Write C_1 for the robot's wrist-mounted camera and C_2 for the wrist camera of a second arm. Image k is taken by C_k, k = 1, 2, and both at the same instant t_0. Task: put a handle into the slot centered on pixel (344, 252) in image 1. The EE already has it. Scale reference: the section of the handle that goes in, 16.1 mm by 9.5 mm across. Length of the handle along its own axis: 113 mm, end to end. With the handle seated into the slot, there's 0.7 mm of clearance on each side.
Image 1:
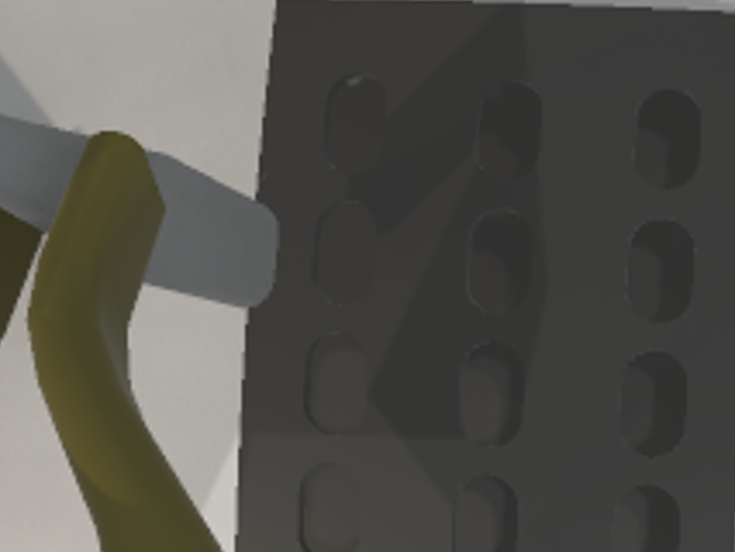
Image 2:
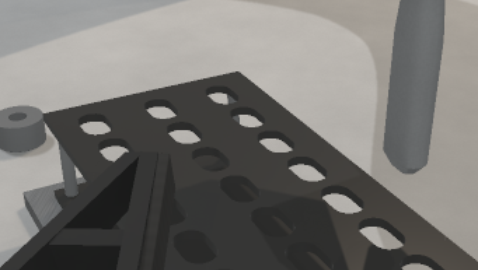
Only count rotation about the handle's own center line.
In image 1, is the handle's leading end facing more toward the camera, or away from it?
away
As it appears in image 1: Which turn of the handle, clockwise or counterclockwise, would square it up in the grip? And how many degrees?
4.5° counterclockwise
